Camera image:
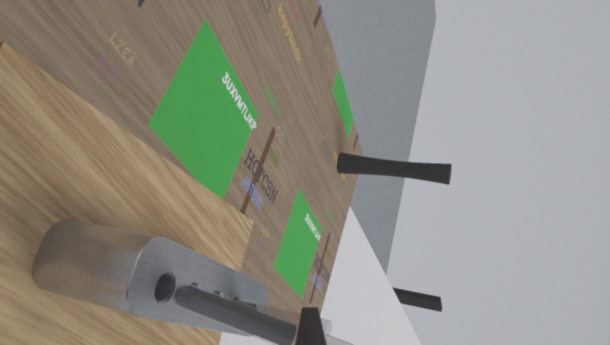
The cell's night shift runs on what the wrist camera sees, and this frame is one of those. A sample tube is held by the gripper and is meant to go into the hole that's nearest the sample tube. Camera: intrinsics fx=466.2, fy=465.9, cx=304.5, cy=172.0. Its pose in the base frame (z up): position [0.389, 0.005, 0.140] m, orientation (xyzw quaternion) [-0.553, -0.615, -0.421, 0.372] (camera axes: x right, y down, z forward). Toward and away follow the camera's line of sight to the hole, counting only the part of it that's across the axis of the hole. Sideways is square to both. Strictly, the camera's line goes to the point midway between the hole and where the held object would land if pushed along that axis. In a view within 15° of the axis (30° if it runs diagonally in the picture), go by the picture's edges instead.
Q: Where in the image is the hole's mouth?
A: [165, 287]
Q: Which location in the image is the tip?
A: [174, 291]
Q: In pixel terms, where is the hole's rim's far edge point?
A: [173, 289]
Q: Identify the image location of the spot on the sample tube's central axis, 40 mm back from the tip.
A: [281, 332]
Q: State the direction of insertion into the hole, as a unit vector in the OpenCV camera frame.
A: [-0.92, -0.11, 0.37]
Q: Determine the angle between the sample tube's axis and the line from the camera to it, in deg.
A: 60°
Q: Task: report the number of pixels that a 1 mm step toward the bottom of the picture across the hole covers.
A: 3.2
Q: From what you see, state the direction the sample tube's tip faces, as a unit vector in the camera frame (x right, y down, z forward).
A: [-0.91, -0.23, 0.33]
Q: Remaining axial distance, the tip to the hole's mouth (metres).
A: 0.0017 m
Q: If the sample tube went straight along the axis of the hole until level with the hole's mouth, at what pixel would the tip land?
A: [170, 290]
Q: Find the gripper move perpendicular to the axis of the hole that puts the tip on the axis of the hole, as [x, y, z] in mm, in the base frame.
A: [-1.6, -2.9, 0.0]
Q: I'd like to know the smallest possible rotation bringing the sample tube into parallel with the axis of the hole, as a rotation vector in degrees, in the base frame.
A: [2, -7, 0]
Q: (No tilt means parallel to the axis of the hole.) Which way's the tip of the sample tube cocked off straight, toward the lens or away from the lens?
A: Toward
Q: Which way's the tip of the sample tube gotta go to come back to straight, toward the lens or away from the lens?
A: Away
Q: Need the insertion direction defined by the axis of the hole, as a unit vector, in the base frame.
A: [0.00, 0.00, -1.00]
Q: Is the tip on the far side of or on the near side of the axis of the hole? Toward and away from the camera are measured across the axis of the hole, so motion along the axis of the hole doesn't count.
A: far side
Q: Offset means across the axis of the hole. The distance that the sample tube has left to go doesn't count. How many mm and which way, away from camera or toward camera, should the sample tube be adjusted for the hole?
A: 3.3 mm toward the camera.
